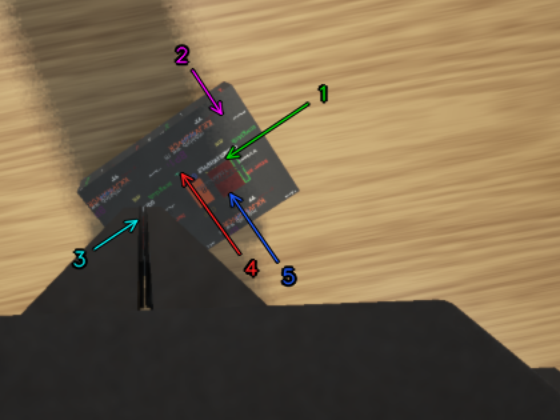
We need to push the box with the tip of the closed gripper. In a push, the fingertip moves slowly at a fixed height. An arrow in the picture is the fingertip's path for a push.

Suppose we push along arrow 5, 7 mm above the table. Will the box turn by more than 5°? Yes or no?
Yes
